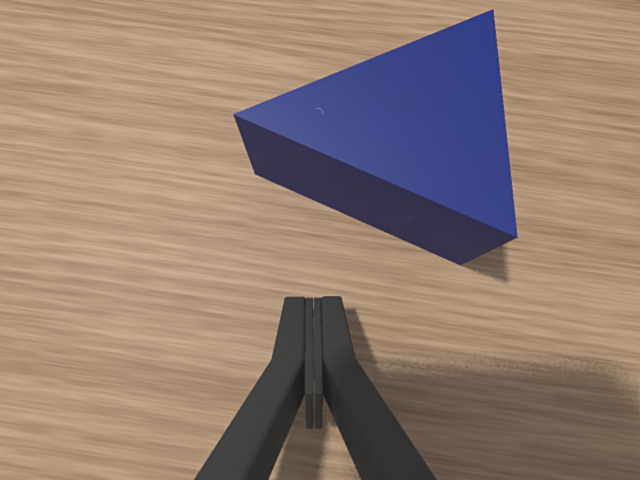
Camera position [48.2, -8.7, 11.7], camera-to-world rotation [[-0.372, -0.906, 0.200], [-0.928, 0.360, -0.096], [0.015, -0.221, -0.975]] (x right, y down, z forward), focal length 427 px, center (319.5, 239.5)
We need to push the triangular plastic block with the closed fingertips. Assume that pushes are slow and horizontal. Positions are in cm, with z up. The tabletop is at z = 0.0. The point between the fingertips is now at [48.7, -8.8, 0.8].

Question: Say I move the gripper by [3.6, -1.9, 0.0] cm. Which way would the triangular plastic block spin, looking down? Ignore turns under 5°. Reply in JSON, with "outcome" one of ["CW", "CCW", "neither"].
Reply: {"outcome": "CW"}
